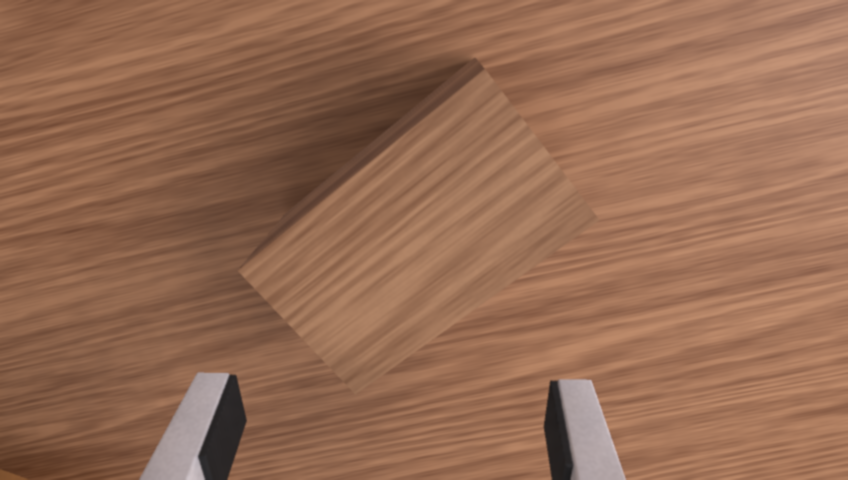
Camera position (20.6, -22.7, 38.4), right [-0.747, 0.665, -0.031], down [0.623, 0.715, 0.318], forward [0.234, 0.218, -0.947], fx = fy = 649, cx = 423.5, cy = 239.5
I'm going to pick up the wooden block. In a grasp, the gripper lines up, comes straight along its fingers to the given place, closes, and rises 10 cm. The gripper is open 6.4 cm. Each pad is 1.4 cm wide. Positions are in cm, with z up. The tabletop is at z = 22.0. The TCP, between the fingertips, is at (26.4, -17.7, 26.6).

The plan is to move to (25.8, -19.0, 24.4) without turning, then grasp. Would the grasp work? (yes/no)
no

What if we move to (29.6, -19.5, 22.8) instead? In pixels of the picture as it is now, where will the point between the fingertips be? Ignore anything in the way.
(274, 345)

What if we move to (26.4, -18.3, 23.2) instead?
(388, 311)

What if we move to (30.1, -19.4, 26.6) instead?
(217, 447)

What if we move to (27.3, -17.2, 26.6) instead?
(379, 438)

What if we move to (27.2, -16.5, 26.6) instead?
(406, 457)

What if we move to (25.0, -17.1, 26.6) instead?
(466, 382)

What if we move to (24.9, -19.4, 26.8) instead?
(393, 304)
